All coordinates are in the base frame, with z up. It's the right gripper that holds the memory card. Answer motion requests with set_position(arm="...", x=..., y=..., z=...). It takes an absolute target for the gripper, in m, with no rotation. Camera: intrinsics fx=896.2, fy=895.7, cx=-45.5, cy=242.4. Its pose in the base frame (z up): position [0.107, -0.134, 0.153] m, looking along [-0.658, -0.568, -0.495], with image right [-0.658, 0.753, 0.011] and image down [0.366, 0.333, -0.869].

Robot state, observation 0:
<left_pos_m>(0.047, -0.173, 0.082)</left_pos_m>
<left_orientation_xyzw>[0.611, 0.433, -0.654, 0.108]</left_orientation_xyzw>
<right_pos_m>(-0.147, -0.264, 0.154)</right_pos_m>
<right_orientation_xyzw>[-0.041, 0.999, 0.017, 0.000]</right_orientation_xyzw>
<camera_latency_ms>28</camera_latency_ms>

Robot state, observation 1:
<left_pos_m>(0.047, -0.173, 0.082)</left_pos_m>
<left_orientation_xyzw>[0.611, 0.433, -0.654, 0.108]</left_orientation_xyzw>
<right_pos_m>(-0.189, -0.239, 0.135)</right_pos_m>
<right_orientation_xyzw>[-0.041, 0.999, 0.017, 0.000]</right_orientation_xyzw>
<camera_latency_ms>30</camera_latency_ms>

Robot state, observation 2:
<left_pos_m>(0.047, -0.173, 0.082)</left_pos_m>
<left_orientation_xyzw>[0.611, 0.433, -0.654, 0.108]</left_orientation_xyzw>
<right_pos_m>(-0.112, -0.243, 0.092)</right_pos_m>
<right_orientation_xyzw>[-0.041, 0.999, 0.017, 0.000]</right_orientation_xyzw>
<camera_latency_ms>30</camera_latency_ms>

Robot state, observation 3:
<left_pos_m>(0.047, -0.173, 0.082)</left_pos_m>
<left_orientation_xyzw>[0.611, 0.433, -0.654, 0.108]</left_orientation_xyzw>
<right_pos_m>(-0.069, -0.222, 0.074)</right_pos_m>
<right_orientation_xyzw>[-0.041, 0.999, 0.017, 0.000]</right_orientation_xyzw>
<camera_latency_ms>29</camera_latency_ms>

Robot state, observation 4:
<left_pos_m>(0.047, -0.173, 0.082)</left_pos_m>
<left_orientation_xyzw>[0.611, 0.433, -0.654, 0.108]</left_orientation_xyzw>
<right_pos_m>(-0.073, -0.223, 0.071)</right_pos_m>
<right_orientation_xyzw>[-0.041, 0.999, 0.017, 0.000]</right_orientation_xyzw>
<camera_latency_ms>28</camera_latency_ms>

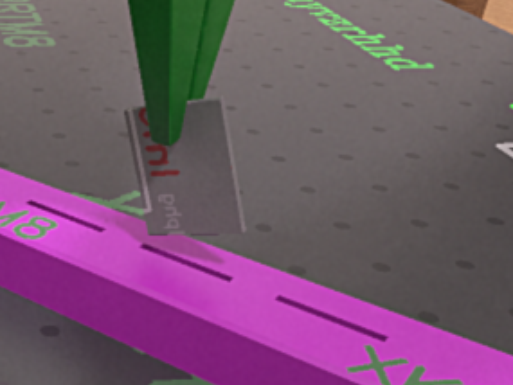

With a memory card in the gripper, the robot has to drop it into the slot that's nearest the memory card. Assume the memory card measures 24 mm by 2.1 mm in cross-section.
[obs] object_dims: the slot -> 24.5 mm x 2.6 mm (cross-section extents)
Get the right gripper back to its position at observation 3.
set_position(arm="right", x=-0.069, y=-0.222, z=0.074)
